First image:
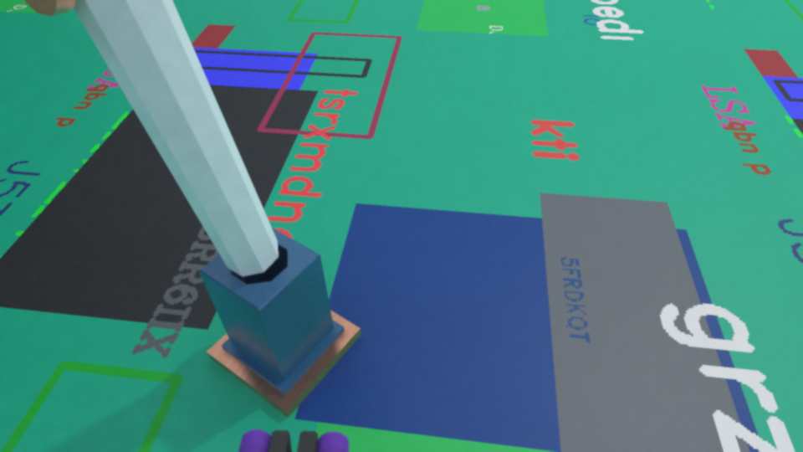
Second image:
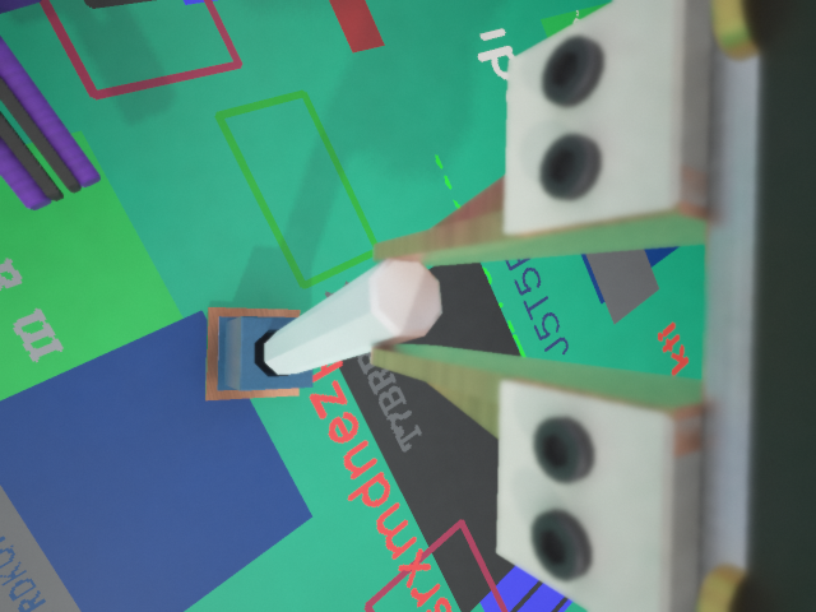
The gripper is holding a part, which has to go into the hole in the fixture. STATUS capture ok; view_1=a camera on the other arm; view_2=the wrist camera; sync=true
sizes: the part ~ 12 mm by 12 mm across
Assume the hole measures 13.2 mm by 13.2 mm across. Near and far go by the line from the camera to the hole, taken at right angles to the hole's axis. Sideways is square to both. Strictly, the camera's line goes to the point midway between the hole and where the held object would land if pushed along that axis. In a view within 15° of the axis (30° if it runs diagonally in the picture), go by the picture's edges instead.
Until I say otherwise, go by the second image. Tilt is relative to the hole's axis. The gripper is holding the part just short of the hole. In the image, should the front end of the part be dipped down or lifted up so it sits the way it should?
up

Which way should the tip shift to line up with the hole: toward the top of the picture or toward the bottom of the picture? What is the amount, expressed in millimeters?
0.0 mm

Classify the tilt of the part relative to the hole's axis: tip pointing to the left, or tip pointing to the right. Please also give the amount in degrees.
0.0 degrees
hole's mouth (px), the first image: [259, 261]
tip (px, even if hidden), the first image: [253, 256]
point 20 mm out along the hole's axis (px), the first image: [240, 199]
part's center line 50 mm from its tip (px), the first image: [162, 78]
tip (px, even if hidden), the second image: [285, 352]
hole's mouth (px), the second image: [278, 352]
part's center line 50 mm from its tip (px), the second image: [350, 322]
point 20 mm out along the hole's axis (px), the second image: [297, 352]
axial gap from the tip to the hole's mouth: 0.8 mm
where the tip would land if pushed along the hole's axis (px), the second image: [285, 352]
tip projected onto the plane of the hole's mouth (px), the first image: [254, 258]
